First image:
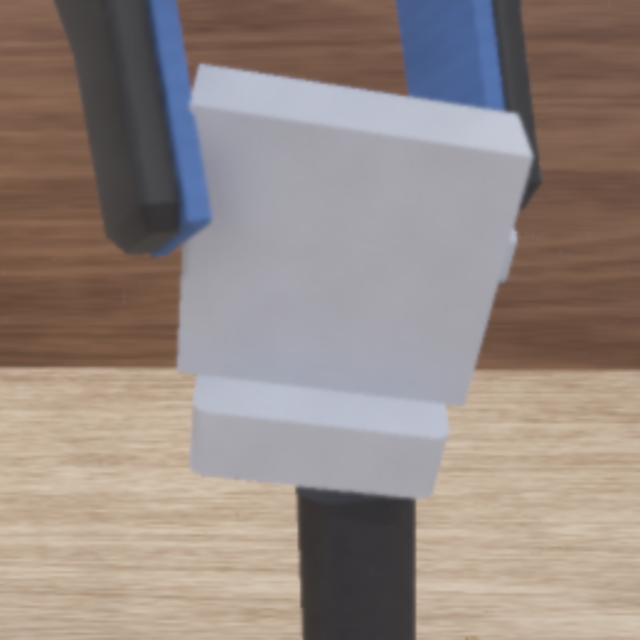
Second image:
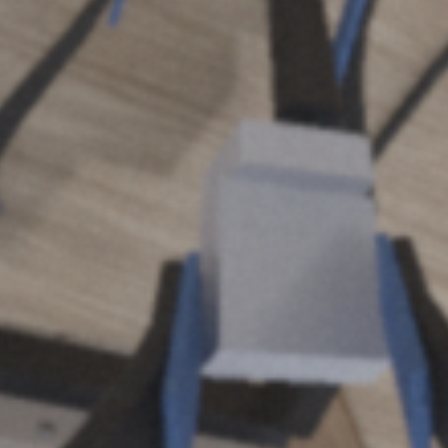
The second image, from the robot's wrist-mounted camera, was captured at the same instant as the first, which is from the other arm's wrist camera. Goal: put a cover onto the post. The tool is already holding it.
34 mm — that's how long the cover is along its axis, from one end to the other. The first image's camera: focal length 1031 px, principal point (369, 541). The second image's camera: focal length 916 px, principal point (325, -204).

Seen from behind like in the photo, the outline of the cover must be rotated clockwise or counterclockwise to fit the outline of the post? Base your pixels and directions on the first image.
counterclockwise
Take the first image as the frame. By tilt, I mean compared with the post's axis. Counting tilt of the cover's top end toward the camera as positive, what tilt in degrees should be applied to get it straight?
-20°
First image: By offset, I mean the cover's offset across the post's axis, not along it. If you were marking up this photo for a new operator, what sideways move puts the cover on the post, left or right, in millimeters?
Right, 4.6 mm
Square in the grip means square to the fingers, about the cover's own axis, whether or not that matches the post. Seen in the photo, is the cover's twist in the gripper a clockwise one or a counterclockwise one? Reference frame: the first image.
It's a clockwise twist.
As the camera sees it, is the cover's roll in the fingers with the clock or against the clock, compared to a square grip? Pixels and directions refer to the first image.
with the clock
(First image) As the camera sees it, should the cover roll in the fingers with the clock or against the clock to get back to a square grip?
against the clock
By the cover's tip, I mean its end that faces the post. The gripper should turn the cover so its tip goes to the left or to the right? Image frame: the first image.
So the tip goes to the right.
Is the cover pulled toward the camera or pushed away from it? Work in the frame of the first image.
pulled
